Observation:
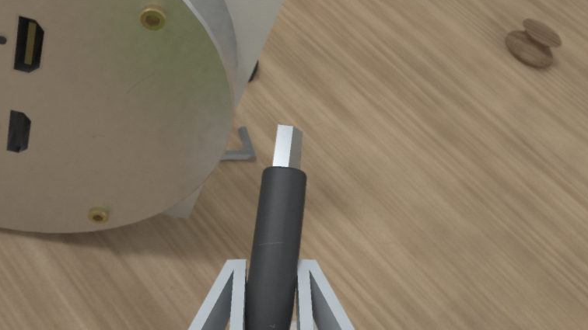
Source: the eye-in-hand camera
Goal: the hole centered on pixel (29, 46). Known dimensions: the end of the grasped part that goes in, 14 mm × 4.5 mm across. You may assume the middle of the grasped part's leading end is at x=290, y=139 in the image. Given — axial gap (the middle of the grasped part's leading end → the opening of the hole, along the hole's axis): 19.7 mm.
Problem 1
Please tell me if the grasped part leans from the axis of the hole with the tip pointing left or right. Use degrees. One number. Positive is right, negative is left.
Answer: 2

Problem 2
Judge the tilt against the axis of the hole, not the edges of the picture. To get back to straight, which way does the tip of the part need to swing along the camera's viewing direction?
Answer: Away from the camera

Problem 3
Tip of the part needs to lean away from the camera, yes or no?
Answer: Yes

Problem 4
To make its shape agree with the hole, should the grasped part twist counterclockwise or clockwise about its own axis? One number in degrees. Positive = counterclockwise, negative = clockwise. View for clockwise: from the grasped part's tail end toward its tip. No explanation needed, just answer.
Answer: -19

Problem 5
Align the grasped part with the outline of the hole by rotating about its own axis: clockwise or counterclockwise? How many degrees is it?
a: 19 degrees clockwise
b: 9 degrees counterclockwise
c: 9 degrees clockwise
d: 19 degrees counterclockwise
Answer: a
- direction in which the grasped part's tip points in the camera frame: [0.12, -0.90, 0.42]
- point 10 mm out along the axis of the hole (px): x=15, y=78
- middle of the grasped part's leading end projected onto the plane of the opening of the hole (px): x=288, y=72
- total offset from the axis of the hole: 53 mm
